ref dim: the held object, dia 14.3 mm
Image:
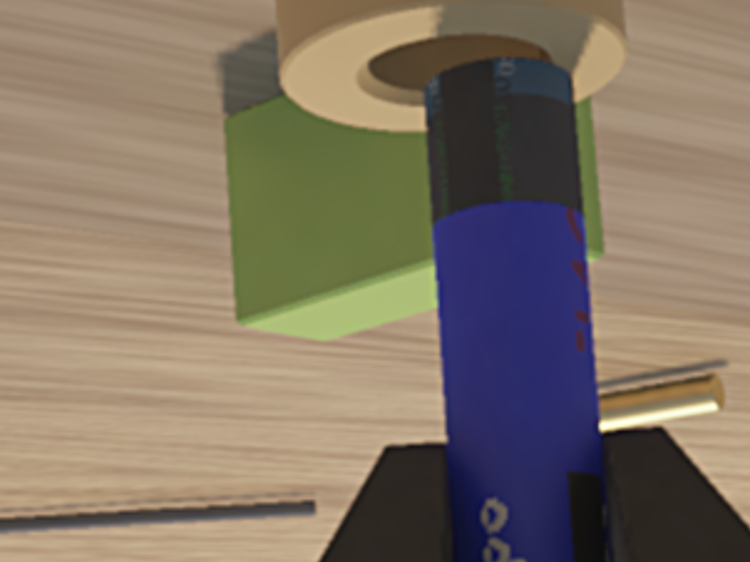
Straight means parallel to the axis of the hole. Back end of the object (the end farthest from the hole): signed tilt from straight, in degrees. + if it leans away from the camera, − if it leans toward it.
-2°

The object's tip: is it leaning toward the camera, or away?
away

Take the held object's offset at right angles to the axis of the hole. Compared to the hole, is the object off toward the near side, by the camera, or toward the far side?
Toward the far side, 3.2 mm.

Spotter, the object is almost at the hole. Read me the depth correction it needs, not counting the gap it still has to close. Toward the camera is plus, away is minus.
+3.2 mm

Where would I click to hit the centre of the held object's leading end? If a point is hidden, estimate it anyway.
(498, 84)

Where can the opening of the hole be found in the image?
(454, 72)

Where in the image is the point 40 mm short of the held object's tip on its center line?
(527, 499)

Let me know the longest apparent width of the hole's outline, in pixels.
172 px

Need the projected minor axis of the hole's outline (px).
63 px

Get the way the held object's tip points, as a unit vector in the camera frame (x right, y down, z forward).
[-0.06, -0.98, 0.19]

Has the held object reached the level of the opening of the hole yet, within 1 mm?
yes

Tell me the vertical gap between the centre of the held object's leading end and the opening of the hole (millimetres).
0.3 mm

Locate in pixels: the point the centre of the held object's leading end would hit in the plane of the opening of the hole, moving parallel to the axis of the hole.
(497, 81)

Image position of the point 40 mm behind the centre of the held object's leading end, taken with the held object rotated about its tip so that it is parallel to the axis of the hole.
(532, 501)
